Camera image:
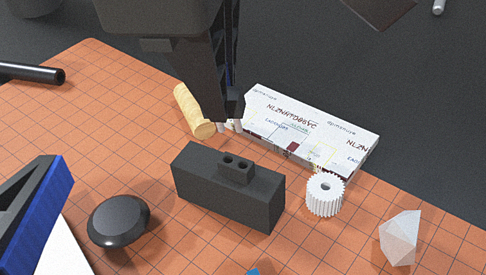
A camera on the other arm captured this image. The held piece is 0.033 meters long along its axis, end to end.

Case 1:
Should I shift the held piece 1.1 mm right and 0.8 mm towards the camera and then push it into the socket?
Not yet. Swing the held piece's back end 7° right, pivoting on its leading end. Turn it 18° clockwise, as seen from its back end. Then make that move, and guide it straight in.
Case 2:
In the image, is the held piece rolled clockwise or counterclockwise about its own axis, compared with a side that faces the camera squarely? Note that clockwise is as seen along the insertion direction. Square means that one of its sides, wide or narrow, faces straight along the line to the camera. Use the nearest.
Clockwise
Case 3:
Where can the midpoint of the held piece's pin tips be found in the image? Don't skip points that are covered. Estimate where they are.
[230, 130]
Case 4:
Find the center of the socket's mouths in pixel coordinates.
[235, 161]
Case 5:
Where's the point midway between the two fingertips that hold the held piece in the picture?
[223, 108]
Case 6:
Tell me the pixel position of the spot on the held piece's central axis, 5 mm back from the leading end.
[229, 125]
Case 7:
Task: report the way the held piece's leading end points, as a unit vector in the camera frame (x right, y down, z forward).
[0.15, 0.68, 0.71]
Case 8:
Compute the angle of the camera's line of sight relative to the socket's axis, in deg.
41°
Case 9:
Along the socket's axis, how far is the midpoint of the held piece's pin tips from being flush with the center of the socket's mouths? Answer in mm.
30.5 mm
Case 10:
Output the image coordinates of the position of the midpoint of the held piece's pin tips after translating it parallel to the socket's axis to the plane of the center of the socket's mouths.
[234, 161]
